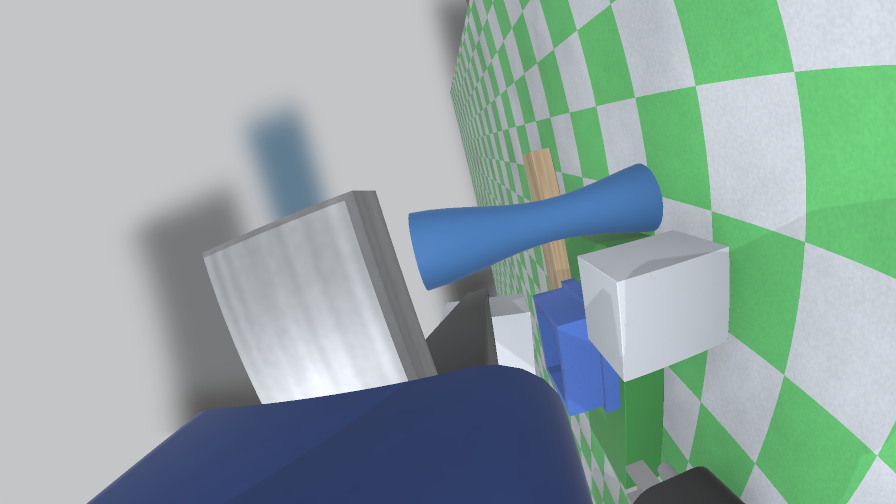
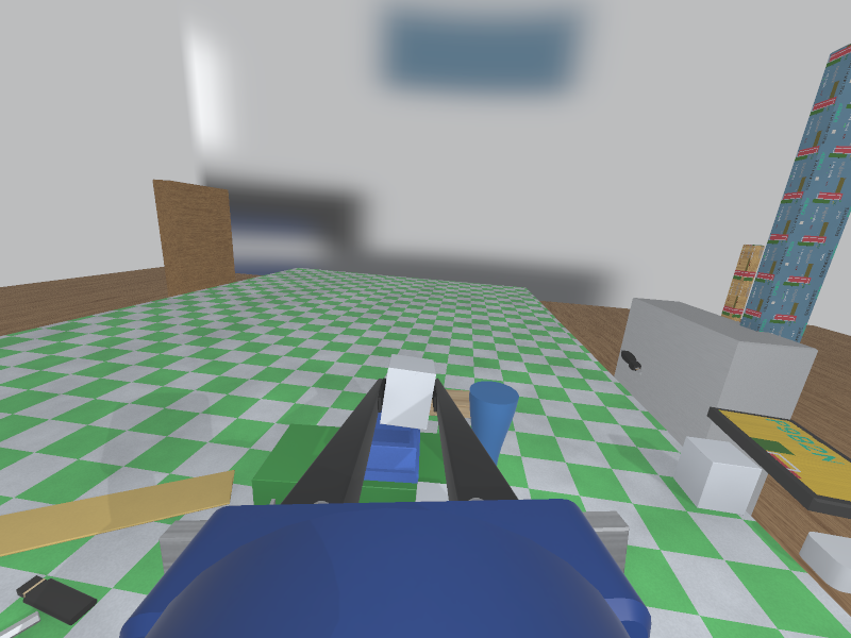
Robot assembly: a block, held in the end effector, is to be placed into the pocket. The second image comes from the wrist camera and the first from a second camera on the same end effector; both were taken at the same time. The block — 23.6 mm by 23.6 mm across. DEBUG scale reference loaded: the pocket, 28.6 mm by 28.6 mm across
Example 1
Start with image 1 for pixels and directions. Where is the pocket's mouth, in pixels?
[550, 352]

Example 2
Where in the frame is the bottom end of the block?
[529, 332]

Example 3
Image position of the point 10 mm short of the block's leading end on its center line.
[502, 336]

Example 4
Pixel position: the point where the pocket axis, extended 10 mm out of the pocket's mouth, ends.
[525, 359]

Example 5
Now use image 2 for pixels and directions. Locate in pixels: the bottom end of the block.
[404, 416]

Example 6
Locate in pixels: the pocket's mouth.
[384, 425]

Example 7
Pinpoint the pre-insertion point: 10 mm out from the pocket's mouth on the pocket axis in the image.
[385, 408]

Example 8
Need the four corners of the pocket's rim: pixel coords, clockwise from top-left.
[363, 409], [412, 412], [409, 443], [352, 439]

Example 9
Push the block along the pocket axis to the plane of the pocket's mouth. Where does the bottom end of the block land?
[403, 426]

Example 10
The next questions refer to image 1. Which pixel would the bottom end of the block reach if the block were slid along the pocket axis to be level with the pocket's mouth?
[546, 328]

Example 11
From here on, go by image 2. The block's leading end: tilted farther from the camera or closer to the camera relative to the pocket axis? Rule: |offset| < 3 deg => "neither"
closer

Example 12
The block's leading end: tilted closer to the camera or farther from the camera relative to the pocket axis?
closer

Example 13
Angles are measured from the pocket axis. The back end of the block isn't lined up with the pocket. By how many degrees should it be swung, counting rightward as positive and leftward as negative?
-6°

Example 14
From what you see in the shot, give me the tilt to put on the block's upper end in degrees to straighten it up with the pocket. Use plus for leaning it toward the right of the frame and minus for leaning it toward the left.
-6°

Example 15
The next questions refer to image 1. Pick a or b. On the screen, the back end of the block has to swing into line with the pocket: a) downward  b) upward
a

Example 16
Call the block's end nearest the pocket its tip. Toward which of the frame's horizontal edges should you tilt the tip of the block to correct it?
Toward the top edge
